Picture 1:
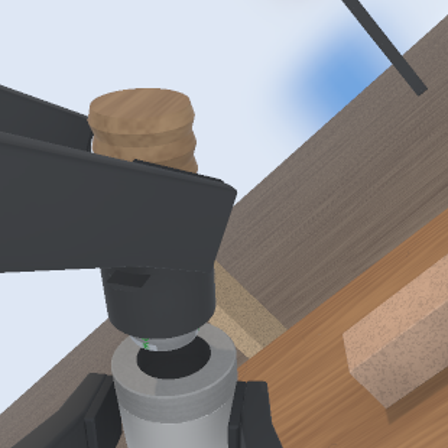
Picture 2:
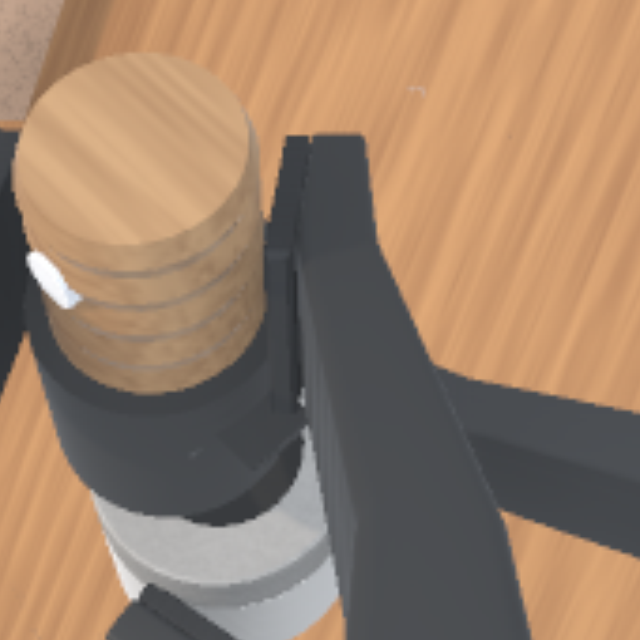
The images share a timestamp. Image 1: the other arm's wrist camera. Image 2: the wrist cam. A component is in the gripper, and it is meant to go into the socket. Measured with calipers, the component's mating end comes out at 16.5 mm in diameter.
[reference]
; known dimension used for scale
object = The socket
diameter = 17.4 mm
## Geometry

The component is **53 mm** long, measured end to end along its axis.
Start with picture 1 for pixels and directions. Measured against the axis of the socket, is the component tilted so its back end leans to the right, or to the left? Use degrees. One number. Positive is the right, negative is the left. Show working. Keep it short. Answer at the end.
Leading end at [164, 330]
50 mm back along its center line: [142, 119]
If it were straight, that would be at [135, 119]
The difference has a component of 6.9 px to the right
At about 5.31 px/mm, that's 6.9 / 5.31 = 1.3 mm
Its back end leans asin(1.3 / 50) = 1° that way, so its leading end points to the left
=> 1

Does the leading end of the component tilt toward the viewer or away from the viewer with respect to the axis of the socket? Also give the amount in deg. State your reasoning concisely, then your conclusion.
Leading end at [164, 330]
50 mm back along its center line: [142, 119]
If it were straight, that would be at [135, 119]
The difference has a component of 0.6 px toward the viewer
At about 1.67 px/mm, that's 0.6 / 1.67 = 0.4 mm
Its back end leans asin(0.4 / 50) = 0° that way
=> 0°

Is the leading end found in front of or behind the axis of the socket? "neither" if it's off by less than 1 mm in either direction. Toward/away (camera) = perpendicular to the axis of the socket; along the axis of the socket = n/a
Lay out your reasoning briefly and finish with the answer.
Picture 1: leading end at [164, 330], socket at [173, 354]
Picture 2: leading end at [180, 428], socket at [223, 446]
Let g be the gap along the axis, d the offset away from picture 1's camera, and s the offset to the right in picture 1
s ≈ -1.3 mm
In picture 1 it looks 6.0 mm out along the axis: 0.79 g + 0.62 d = 6.0
In picture 2 it looks -4.0 mm across the axis (right is positive): -0.85 d + 0.53 s = -4.0
Solving: g = 4.5 mm, d = 3.9 mm
=> behind
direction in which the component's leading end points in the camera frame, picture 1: [0.00, 0.83, 0.56]
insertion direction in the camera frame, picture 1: [0.03, 0.83, 0.56]
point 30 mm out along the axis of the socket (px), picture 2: [201, 317]
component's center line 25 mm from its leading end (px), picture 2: [161, 313]
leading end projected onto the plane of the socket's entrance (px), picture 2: [184, 445]
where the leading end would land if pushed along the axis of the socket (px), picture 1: [166, 345]
